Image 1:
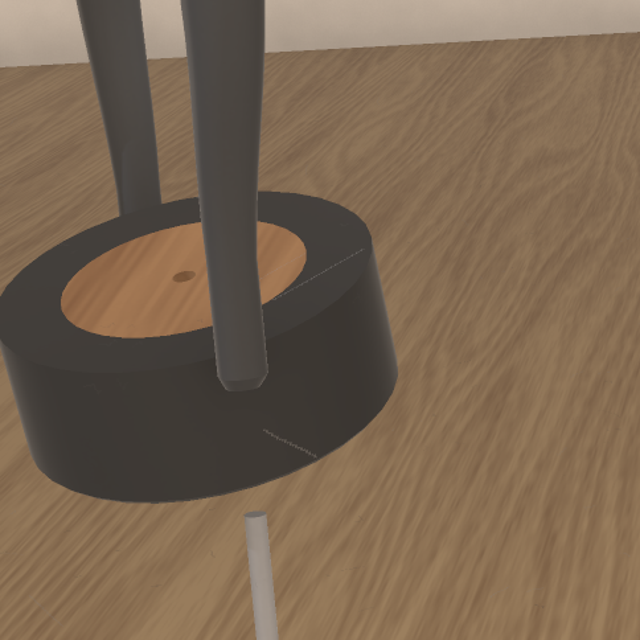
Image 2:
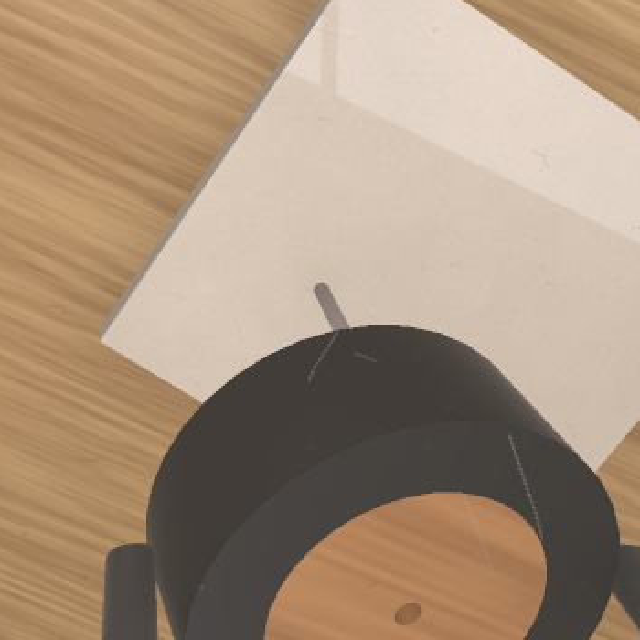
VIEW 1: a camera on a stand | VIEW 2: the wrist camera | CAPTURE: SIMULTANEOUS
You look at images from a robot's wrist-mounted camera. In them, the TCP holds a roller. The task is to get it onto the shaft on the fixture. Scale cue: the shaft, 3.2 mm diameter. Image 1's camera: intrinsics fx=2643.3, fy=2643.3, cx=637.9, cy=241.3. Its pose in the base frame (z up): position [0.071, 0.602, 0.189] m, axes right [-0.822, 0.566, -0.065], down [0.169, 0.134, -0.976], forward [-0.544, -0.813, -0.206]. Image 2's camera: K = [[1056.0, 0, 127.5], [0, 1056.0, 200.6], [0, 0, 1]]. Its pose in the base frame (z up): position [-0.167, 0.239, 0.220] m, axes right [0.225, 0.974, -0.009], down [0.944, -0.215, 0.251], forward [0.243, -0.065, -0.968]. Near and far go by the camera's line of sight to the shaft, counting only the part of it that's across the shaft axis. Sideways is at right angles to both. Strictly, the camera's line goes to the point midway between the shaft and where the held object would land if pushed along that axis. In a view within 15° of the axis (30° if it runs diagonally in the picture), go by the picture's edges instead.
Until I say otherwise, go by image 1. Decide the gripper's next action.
Tilt the roller's back end 7° to the right and 14° away from the viewer, pivoting on its leading end. Move the roller 0.42 cm to the right and 1.01 cm toward the viewer. Then guide it straight on.
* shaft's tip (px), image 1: [255, 514]
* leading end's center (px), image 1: [215, 404]
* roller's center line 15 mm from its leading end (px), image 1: [193, 316]
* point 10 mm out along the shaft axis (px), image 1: [248, 448]
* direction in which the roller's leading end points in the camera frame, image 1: [0.14, 0.89, 0.44]
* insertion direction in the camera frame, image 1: [0.06, 0.98, 0.21]
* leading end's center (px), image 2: [340, 496]
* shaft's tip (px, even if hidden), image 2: [394, 434]
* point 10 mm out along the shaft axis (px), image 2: [411, 467]
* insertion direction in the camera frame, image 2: [0.01, -0.25, 0.97]
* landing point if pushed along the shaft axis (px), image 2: [322, 446]
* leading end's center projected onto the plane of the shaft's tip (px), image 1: [224, 497]

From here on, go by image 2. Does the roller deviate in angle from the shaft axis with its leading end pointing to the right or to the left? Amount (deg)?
left, 7°

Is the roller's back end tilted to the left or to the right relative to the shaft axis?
right

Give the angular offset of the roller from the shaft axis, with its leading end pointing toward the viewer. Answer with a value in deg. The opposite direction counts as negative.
14

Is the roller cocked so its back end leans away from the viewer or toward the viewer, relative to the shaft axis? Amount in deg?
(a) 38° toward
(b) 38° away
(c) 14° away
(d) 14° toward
c
